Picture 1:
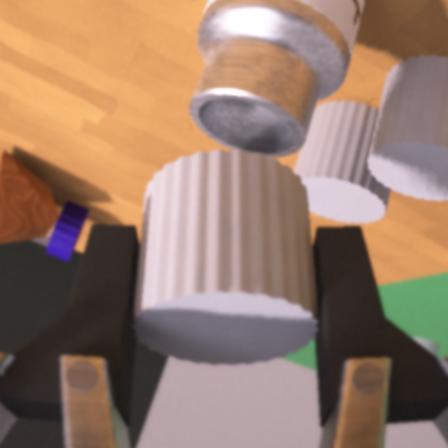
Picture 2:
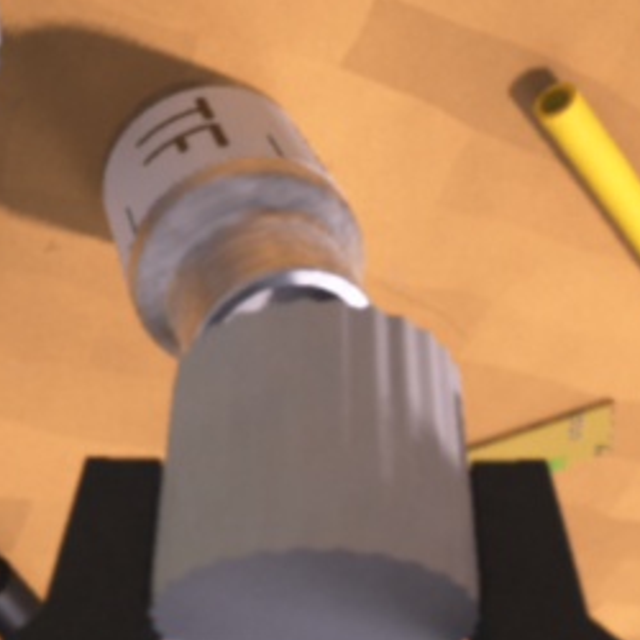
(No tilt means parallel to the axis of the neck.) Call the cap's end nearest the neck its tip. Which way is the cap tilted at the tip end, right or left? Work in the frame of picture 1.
Left

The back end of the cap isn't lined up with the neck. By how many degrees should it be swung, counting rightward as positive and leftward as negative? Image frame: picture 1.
-15.0°

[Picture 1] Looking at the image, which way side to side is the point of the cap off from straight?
Left

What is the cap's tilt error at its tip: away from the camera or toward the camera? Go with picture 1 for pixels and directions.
The tip is off by 16.2° away from the camera.

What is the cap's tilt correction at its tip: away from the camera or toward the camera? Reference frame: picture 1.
The tip needs 16.2° toward the camera.

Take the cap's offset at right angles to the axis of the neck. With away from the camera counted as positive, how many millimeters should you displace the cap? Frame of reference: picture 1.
-4.4 mm

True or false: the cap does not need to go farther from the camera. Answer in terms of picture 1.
True

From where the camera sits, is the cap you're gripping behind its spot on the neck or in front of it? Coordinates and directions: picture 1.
Behind

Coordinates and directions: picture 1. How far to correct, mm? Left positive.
1.1 mm
